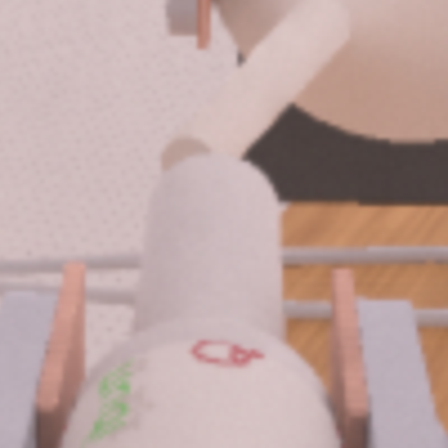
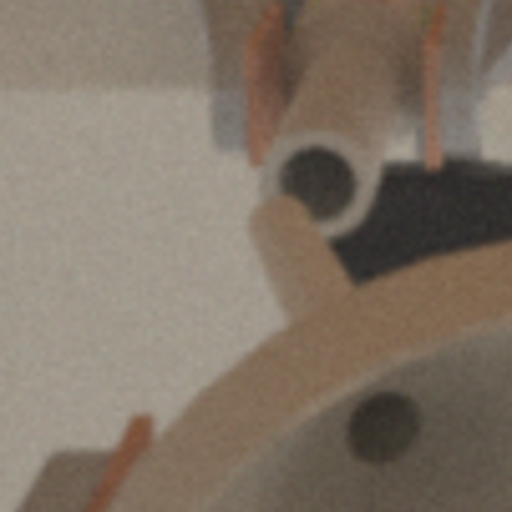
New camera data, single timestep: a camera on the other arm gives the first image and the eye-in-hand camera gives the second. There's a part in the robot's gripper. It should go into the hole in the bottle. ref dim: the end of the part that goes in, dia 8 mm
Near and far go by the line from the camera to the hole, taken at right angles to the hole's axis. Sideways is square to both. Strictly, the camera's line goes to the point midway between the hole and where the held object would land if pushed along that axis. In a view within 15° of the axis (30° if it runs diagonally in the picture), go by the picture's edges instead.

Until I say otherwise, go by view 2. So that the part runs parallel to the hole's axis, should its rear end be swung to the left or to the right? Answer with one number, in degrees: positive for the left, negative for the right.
18

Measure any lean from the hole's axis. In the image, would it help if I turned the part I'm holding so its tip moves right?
Yes

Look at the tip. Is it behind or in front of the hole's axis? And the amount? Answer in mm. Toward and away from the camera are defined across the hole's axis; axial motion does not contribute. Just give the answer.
Behind, 1.5 mm

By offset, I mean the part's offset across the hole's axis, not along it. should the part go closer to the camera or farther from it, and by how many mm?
closer to the camera, 1.5 mm

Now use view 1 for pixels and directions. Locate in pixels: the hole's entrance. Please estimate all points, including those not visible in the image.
(213, 214)

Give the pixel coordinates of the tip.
(189, 165)

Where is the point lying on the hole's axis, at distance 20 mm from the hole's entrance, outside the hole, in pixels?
(217, 136)

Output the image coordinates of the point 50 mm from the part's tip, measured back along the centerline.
(324, 20)

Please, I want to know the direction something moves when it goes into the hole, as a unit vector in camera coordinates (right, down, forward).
[-0.01, 0.20, -0.98]

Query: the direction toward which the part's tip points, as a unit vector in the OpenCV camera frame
[-0.33, 0.20, -0.92]

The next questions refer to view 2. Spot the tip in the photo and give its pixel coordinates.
(278, 224)

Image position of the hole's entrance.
(316, 184)

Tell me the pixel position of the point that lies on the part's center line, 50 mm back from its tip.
(388, 435)

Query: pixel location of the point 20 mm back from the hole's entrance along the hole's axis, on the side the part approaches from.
(291, 252)

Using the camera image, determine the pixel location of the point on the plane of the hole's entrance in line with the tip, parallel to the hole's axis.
(292, 189)

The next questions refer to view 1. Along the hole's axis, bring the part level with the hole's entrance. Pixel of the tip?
(185, 209)

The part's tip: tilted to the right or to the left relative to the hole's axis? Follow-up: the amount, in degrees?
Left, 19 degrees

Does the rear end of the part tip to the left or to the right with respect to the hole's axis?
Right

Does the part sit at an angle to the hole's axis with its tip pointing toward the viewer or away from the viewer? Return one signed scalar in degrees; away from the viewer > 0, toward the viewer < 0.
1
